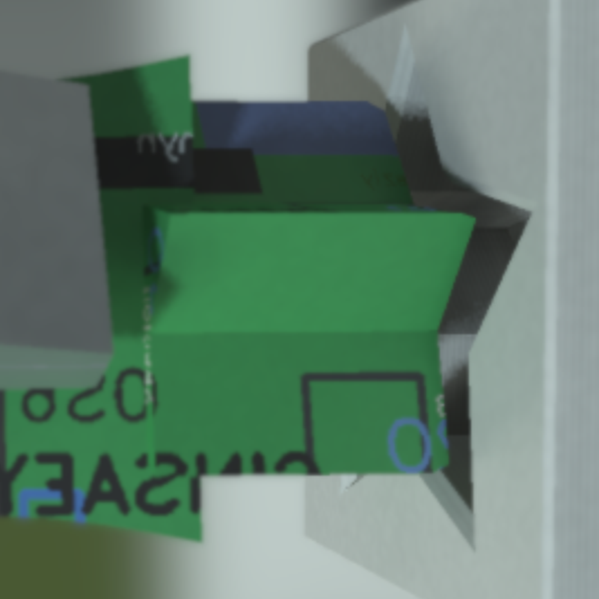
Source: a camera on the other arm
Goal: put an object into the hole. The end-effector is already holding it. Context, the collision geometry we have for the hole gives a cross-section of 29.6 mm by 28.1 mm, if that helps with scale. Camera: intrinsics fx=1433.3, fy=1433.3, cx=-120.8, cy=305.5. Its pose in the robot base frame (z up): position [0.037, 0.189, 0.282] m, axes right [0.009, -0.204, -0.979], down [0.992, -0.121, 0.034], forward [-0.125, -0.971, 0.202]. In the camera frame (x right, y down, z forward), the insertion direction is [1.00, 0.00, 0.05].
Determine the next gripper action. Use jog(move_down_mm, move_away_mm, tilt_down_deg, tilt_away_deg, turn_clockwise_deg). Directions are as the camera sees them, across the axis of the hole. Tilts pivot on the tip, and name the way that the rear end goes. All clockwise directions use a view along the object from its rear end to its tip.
jog(-0.2, 0.0, 0, 0, 6)
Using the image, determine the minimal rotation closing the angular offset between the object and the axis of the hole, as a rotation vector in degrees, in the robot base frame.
[0, 0, 0]
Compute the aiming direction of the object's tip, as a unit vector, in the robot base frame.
[0.00, -0.26, -0.97]
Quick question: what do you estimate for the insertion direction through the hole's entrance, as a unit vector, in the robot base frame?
[0.00, -0.25, -0.97]
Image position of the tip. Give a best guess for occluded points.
(391, 302)
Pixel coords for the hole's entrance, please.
(402, 298)
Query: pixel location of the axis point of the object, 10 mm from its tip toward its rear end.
(233, 303)
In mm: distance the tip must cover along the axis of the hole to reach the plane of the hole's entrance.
0.7 mm
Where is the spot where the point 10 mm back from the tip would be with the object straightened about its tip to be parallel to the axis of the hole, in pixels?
(233, 302)
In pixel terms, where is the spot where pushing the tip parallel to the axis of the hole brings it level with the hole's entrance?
(402, 302)
